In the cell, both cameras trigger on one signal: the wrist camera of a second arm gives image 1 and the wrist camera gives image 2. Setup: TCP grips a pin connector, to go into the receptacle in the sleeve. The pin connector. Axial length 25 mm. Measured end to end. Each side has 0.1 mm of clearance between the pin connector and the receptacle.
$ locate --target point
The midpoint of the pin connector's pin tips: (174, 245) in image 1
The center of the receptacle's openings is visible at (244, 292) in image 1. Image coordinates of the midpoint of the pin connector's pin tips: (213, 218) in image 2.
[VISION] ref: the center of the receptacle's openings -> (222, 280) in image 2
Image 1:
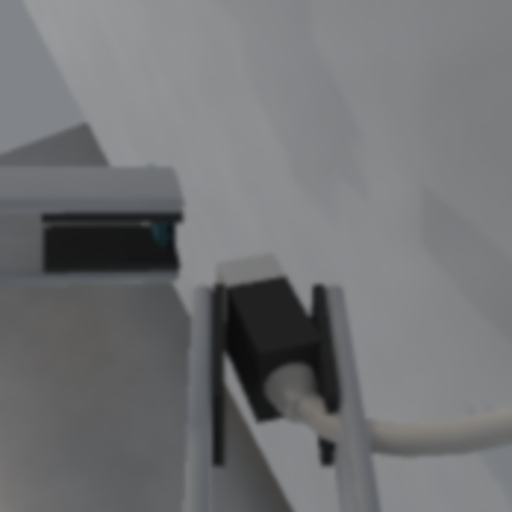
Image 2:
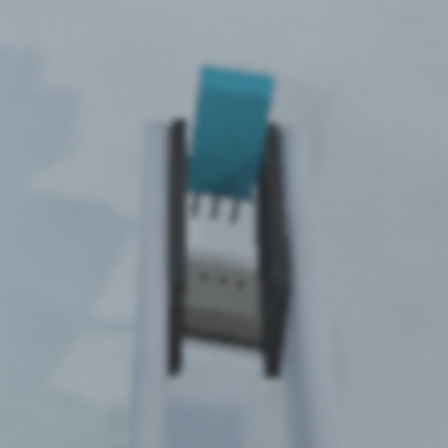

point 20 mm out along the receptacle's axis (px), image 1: (213, 231)
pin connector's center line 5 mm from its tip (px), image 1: (168, 231)
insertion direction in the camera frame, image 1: [0.28, 0.56, -0.78]
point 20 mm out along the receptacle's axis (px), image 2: (241, 188)
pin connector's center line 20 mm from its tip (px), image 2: (232, 108)
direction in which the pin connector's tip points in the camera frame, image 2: [-0.07, 0.74, 0.67]
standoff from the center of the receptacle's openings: 21.9 mm
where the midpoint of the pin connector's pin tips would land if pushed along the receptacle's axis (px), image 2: (194, 319)
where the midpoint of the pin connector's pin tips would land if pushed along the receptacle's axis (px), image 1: (204, 314)
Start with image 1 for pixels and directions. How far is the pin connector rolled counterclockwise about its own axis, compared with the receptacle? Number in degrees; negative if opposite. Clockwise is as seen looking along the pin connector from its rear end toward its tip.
0
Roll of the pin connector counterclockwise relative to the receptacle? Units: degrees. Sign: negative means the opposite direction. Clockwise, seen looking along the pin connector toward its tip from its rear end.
0
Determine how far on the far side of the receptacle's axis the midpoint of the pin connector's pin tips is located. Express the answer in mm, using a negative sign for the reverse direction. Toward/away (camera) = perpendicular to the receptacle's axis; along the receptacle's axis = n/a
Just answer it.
0.7
